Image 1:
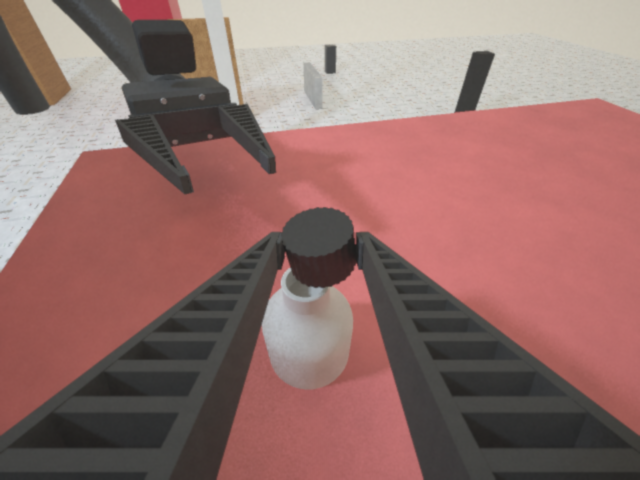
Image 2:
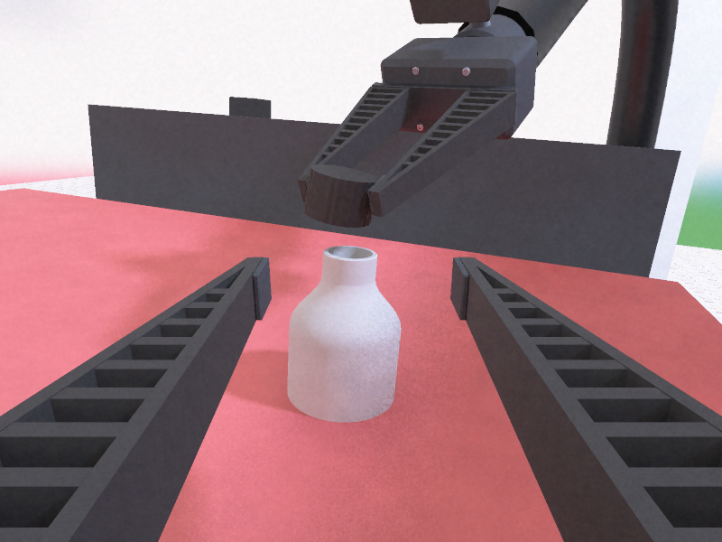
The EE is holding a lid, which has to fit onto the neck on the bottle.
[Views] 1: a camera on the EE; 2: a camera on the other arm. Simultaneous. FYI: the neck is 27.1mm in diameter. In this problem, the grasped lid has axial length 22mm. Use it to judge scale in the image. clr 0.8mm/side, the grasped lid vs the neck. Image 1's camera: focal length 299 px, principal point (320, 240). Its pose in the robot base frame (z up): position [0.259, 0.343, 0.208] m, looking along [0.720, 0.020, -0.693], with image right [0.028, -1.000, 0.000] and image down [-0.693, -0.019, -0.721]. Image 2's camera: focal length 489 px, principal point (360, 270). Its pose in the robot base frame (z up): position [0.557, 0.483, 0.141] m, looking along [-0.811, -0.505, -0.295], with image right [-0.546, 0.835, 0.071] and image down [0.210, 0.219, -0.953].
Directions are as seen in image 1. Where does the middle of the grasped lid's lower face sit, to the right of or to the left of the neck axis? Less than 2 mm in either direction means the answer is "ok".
right
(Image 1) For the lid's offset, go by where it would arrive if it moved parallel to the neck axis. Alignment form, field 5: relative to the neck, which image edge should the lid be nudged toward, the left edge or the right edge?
Left edge
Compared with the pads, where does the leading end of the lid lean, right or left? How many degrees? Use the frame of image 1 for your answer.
8° right
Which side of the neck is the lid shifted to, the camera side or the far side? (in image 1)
The camera side, 1 mm.
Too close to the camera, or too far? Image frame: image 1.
Too close.
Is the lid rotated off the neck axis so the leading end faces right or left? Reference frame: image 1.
right
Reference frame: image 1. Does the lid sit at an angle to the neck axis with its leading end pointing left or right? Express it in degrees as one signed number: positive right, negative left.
8
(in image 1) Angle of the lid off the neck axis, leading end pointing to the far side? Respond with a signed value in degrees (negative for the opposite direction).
0
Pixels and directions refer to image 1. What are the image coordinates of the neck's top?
(305, 280)
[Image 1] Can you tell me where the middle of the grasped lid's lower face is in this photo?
(323, 261)
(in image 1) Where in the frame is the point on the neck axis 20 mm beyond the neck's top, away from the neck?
(304, 255)
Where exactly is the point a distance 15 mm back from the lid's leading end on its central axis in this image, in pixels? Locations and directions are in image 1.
(319, 240)
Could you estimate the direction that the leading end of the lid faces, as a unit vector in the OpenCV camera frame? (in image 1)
[0.14, 0.71, 0.69]
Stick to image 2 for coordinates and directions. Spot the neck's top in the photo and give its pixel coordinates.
(350, 252)
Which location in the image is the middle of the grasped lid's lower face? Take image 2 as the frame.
(337, 216)
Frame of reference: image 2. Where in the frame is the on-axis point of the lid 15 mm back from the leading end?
(342, 187)
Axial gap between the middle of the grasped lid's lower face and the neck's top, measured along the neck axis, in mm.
17 mm
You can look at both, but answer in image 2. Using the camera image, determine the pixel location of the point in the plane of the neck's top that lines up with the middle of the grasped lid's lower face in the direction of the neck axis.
(335, 248)
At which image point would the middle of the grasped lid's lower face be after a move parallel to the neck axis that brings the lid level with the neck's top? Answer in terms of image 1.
(323, 281)
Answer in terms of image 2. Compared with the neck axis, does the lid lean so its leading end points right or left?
left
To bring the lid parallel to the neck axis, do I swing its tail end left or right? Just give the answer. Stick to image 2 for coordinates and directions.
left
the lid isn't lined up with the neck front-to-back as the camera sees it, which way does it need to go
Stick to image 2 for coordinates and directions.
forward, toward the camera
